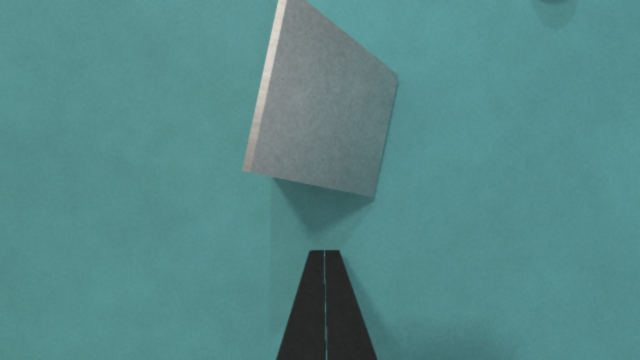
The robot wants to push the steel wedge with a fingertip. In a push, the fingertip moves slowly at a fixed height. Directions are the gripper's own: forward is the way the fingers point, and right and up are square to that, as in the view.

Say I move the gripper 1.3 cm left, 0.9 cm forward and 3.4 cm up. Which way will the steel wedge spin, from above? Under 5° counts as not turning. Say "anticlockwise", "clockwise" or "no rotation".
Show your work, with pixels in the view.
The push goes from (324, 256) to (286, 158).
In the view, it goes mostly up.
The center of mass is at (318, 114). Projected to the push's height, it's at (319, 120).
The push's line passes left of the center of mass.
Pushing up, left of the center of mass, turns it clockwise.
Answer: clockwise

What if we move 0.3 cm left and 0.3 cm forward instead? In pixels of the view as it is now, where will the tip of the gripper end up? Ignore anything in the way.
(315, 253)

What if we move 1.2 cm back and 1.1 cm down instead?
(325, 302)
